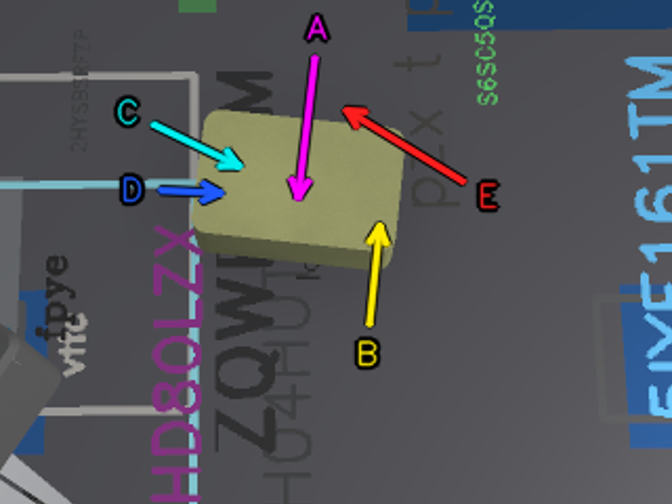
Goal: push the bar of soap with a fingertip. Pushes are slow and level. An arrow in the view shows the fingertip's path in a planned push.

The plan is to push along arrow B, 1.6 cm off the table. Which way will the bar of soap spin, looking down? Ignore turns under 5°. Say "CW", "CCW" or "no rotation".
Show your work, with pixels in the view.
The push goes from (369, 324) to (379, 226).
In the view, it goes mostly up.
The center of mass is at (298, 191).
The push's line passes right of the center of mass.
Pushing up, right of the center of mass, turns it counterclockwise.
Answer: CCW
